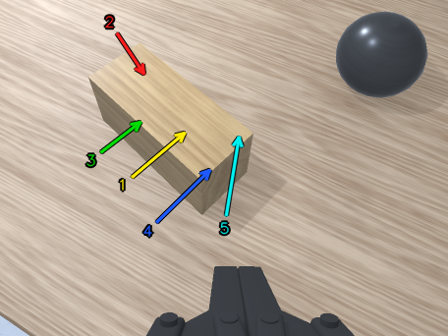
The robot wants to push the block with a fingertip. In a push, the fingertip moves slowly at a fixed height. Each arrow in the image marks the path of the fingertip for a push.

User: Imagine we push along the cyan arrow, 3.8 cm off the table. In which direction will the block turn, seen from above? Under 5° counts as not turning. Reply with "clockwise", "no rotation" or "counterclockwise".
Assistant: counterclockwise
